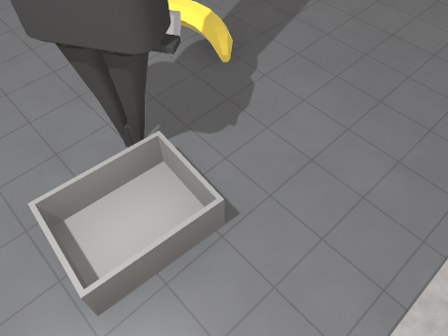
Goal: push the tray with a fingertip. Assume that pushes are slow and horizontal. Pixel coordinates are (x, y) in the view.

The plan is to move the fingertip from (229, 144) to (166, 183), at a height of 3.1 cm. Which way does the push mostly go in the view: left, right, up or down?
left

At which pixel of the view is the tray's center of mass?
(132, 217)

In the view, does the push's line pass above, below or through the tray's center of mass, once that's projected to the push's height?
Through it

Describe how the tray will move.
It slides along with almost no turn.
